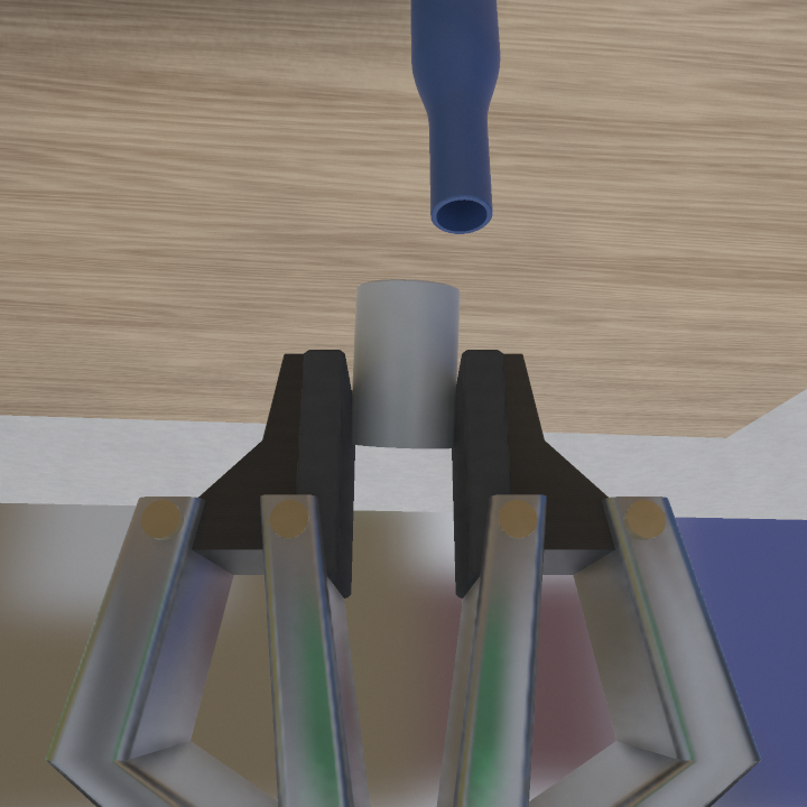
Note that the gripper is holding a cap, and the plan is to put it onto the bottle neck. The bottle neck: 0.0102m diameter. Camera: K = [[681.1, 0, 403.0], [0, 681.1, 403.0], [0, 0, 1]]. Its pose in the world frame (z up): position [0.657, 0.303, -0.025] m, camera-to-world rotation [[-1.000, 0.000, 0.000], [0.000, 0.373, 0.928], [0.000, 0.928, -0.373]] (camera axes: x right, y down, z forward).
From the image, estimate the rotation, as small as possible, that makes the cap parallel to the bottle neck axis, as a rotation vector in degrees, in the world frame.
[21, -2, 0]
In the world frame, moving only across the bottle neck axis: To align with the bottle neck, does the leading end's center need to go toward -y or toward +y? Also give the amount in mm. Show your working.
Move to the right ≈ 8.6 mm, along [-1.00, -0.06, 0.00]
Move away from the viewer ≈ 5.0 mm, along [-0.06, 1.00, 0.00]
y: 8.6 × -0.06 + 5.0 × 1.0 = 4.5 mm
Answer: +y, 4.5 mm
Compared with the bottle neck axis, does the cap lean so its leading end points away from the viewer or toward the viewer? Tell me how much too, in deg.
toward, 21°
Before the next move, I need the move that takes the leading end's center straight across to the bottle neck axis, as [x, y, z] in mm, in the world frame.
[-8.9, 4.5, 0.0]
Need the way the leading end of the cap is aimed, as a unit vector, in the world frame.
[-0.04, -0.36, -0.93]
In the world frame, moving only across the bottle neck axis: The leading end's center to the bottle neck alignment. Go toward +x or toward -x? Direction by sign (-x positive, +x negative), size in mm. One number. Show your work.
Move to the right ≈ 8.6 mm, along [-1.00, -0.06, 0.00]
Move away from the viewer ≈ 5.0 mm, along [-0.06, 1.00, 0.00]
x: 8.6 × -1.0 + 5.0 × -0.06 = -8.9 mm
Answer: 8.9
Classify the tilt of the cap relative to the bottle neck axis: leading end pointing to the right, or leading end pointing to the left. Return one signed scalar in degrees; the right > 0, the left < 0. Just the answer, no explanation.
3
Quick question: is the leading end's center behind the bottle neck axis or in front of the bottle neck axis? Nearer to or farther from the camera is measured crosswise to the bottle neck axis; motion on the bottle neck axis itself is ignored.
in front
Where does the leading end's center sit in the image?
(408, 288)
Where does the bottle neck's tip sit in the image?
(461, 216)
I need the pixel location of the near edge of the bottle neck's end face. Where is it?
(462, 196)
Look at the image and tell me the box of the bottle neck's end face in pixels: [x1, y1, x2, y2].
[430, 196, 492, 234]
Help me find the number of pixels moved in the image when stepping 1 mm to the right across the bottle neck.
6.1
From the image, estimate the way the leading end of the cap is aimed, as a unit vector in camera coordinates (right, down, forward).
[0.04, -1.00, 0.01]
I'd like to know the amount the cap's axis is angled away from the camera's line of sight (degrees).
80°
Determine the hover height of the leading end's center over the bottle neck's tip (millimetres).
16.6 mm
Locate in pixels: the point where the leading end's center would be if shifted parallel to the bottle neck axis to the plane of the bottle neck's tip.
(408, 198)
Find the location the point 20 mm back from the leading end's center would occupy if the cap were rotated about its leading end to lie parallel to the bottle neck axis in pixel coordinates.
(408, 413)
